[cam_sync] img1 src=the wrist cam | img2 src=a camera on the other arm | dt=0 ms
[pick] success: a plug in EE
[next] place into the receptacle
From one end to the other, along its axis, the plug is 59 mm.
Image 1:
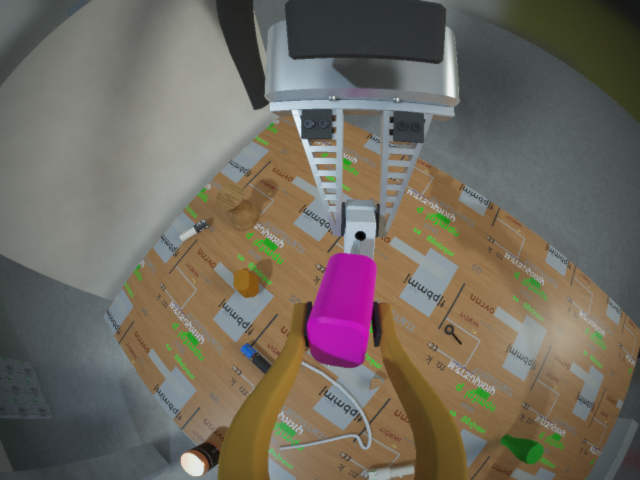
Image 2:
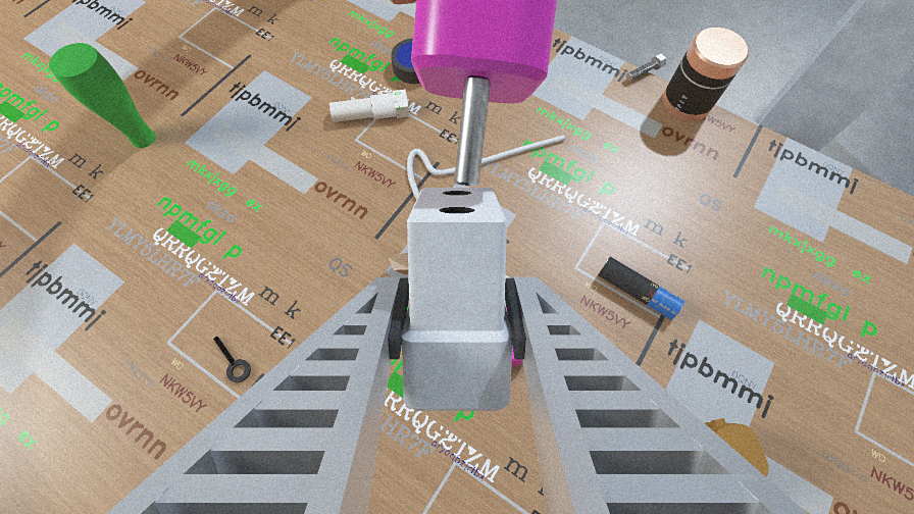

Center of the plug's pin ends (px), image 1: (356, 256)
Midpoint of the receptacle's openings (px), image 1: (359, 251)
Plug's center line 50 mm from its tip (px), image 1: (340, 330)
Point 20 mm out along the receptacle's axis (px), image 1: (359, 271)
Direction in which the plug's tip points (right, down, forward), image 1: [0.21, -0.54, 0.82]
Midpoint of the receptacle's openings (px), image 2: (457, 200)
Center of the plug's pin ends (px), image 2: (465, 184)
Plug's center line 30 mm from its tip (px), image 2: (483, 20)
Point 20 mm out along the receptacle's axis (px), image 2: (457, 90)
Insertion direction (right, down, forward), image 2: [0.00, 0.96, 0.28]
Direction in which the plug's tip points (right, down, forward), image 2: [-0.11, 0.98, 0.16]
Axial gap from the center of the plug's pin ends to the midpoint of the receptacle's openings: 2.8 mm
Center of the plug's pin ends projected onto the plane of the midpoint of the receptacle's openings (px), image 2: (465, 199)
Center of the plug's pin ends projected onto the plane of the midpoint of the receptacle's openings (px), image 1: (356, 254)
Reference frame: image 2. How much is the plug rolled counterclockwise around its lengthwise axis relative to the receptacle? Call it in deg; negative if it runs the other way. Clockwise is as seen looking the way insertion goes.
-1
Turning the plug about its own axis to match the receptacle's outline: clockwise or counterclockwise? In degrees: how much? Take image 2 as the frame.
Counterclockwise, 1 deg
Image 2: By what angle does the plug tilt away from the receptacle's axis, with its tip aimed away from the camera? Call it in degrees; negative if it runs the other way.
-7
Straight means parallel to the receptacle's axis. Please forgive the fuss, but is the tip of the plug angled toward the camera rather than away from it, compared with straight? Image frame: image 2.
Yes
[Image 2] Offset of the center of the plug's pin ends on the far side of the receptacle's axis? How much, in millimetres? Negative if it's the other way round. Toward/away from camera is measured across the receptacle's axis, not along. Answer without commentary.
+1.8
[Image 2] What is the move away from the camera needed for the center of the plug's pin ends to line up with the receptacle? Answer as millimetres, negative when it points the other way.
-1.8
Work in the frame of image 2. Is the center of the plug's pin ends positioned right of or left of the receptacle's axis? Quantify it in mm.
Right, 1.6 mm
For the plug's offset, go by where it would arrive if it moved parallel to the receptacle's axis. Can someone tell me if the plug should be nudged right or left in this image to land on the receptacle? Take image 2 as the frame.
It should be nudged left.
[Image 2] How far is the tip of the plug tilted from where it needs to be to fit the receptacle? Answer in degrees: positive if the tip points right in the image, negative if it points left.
-6°
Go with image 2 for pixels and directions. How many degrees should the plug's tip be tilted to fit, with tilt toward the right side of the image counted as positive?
6°
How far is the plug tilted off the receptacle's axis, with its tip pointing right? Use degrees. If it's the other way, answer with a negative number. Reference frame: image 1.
+7
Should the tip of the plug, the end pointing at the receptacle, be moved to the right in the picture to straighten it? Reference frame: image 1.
No
